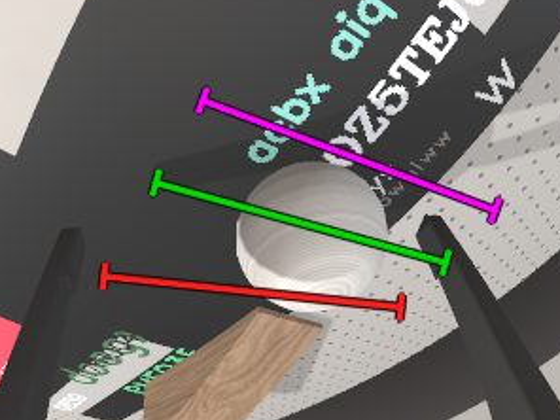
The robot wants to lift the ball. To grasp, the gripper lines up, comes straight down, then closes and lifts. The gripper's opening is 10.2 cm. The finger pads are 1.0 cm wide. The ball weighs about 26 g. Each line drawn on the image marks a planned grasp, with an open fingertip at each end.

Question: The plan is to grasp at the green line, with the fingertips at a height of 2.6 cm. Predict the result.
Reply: It's held firmly, and lifts cleanly.
